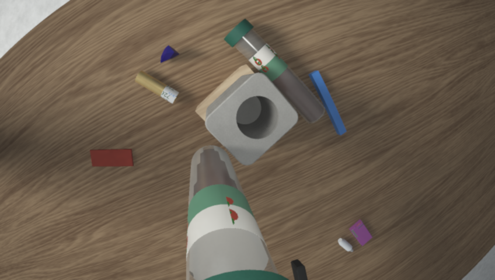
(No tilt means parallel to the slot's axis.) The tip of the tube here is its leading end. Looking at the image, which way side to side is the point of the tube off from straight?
Left
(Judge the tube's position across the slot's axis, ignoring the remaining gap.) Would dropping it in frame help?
No
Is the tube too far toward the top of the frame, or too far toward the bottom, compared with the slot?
Too far toward the bottom
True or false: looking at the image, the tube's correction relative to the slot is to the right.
True
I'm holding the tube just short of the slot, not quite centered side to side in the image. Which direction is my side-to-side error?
Leftward.
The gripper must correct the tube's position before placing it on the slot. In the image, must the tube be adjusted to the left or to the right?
To the right
